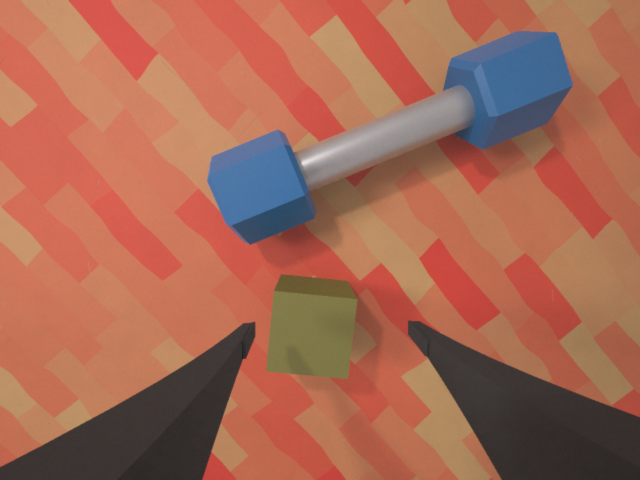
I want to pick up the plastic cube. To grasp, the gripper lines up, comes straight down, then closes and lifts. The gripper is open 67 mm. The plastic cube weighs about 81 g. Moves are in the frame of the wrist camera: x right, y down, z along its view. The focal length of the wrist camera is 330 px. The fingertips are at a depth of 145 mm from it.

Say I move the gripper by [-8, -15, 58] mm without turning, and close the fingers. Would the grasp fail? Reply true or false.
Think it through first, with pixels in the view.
Open fingertips: [261, 279] and [370, 278]
Their height above the table: 17 mm
Way in: clear.
The fingers overlap it by 28 mm from their tips.
They meet a corner or a slope.
That's too steep for friction to hold.
Answer: true

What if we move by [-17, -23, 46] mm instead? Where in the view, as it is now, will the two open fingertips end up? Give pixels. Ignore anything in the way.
[241, 267] and [357, 266]

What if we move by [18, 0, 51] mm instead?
[302, 305] and [414, 304]

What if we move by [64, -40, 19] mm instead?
[392, 236] and [525, 236]

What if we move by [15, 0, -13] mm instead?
[286, 337] and [452, 335]
